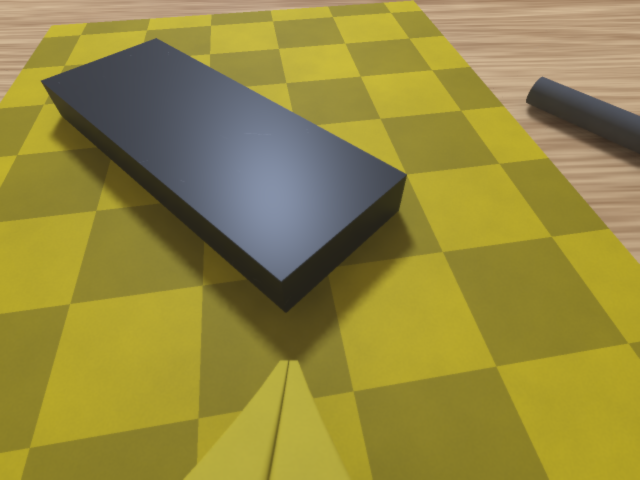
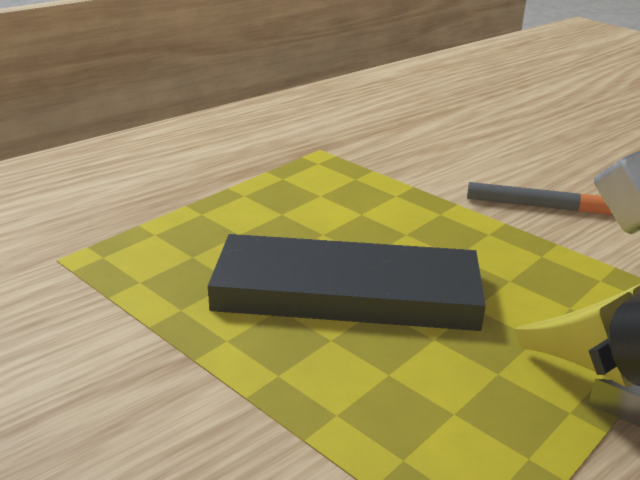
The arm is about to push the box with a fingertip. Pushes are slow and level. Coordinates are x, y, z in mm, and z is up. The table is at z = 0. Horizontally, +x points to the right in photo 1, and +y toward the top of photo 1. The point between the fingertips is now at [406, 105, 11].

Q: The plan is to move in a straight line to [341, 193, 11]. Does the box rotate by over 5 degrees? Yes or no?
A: No

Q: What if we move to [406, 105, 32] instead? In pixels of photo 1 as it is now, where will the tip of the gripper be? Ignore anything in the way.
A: [284, 350]

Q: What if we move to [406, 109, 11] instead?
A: [290, 367]

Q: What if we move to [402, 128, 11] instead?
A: [281, 312]
